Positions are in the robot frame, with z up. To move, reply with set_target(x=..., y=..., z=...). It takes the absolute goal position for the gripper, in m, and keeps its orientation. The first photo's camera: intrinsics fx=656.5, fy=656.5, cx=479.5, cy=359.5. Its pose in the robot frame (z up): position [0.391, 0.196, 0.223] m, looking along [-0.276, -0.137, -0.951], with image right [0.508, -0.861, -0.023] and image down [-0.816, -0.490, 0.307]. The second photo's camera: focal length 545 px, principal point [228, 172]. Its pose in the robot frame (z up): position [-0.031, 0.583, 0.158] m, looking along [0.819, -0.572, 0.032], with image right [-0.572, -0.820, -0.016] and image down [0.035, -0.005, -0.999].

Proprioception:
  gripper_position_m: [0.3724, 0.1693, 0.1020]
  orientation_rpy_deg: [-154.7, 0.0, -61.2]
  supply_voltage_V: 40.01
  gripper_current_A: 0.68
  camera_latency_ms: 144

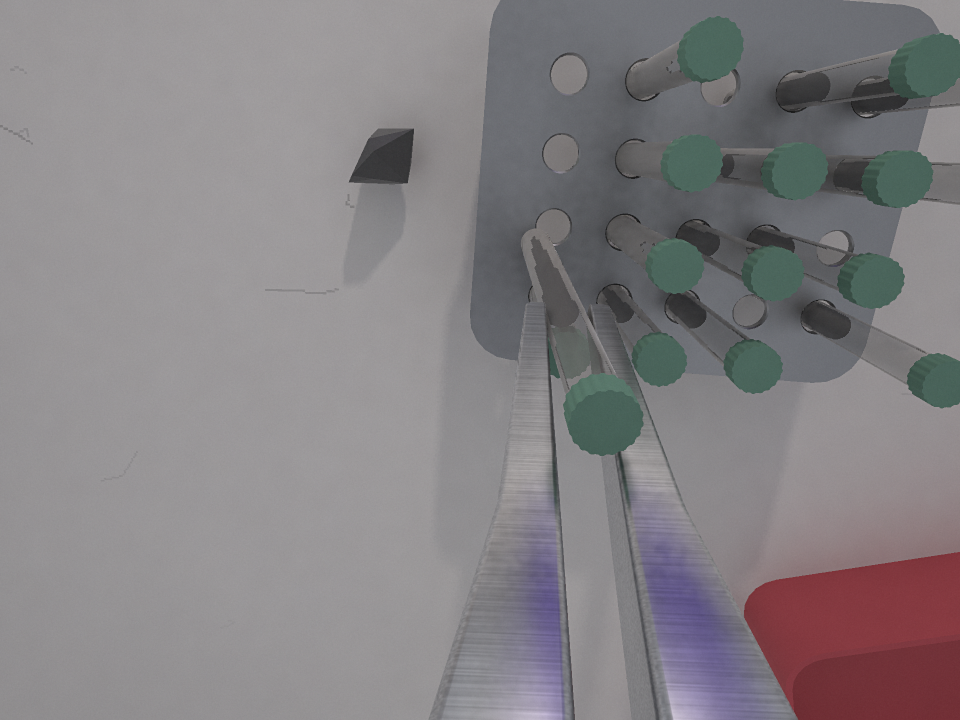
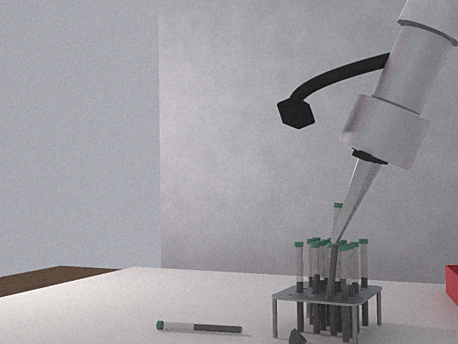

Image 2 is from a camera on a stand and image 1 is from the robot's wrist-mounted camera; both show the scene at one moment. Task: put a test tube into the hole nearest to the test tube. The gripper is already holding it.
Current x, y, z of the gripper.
[0.3724, 0.1693, 0.1020]
